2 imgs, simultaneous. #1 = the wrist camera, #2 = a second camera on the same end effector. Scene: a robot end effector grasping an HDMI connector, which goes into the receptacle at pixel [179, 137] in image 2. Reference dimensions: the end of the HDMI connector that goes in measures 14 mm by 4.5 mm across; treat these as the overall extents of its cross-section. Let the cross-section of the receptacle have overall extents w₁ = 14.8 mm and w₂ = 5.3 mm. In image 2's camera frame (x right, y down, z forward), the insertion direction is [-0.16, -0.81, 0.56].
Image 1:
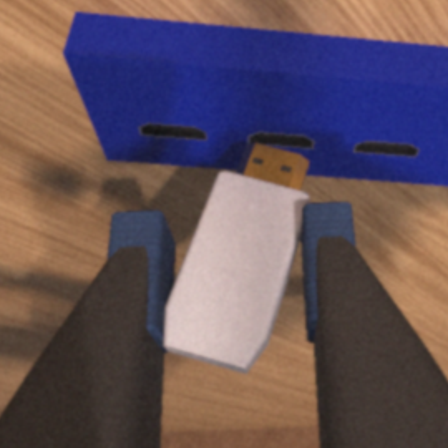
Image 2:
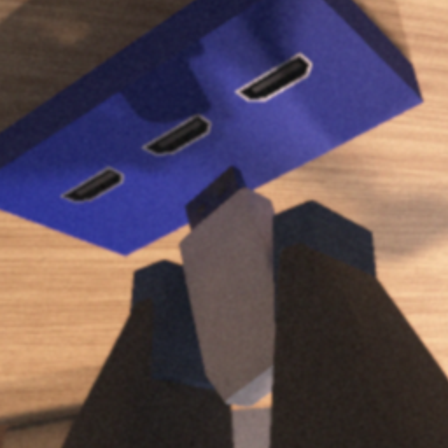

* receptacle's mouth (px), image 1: [281, 140]
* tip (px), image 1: [278, 152]
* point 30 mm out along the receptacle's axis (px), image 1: [271, 263]
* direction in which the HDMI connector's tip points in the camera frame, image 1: [0.25, -0.83, 0.49]
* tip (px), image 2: [215, 188]
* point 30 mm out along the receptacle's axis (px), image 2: [183, 270]
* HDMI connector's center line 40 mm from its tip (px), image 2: [263, 359]
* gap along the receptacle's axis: 8.6 mm
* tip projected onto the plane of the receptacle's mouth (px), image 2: [213, 154]
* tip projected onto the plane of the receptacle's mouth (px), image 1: [280, 118]

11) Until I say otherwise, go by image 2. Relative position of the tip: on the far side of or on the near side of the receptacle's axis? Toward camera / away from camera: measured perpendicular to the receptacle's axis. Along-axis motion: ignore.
far side

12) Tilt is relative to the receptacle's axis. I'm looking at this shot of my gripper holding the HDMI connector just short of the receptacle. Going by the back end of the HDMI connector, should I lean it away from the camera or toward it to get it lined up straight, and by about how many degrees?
Away from the camera, 9.8°

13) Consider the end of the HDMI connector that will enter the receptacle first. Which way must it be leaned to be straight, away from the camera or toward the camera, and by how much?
Toward the camera, 9.8°

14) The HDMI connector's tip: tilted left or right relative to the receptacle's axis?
left

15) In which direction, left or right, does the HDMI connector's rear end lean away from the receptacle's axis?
right
